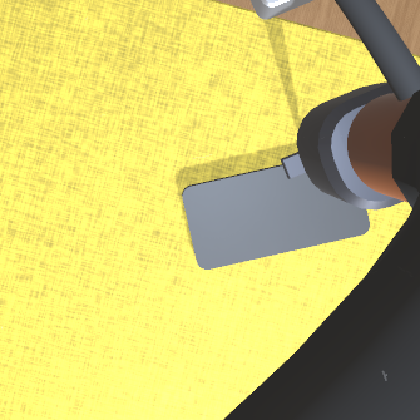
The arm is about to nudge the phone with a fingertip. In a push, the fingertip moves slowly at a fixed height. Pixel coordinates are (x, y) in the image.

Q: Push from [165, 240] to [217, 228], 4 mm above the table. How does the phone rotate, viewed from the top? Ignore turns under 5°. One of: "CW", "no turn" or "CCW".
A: no turn
